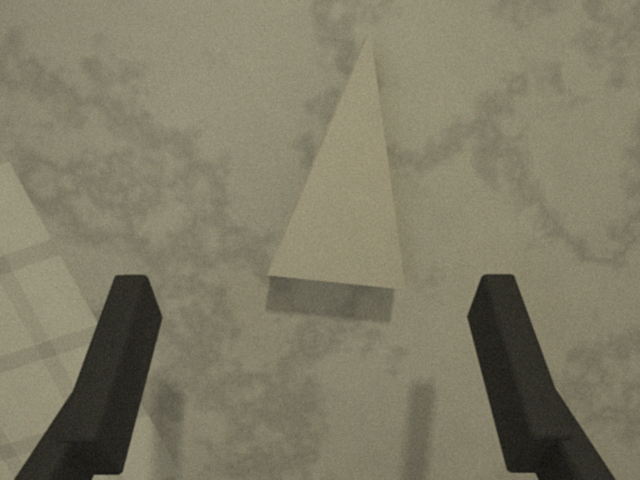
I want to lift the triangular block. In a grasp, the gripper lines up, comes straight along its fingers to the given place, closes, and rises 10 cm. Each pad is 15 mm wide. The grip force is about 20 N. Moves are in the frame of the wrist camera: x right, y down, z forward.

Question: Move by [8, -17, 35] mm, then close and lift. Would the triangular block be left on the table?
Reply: No.
